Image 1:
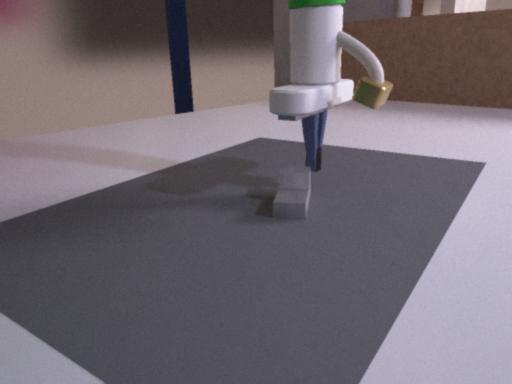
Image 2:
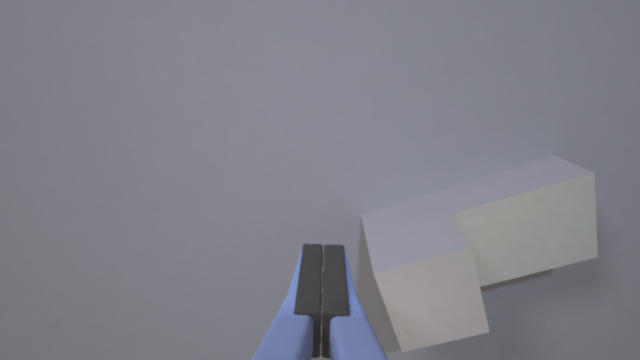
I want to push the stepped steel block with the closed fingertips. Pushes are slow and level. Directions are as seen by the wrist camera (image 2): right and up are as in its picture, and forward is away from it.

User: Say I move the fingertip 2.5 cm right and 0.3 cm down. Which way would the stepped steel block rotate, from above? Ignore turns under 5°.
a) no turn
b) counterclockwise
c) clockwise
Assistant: a

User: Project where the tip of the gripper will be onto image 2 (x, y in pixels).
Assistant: (403, 271)

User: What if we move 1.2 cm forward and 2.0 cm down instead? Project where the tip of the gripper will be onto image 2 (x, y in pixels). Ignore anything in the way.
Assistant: (322, 311)

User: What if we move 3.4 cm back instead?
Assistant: (324, 311)

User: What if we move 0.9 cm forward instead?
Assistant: (322, 256)

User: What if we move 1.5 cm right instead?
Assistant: (372, 263)
